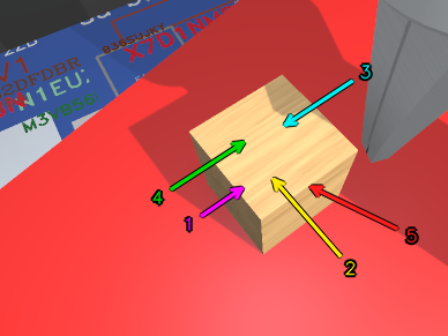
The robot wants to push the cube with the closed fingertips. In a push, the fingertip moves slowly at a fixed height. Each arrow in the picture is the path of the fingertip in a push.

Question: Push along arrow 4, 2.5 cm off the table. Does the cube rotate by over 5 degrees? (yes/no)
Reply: yes
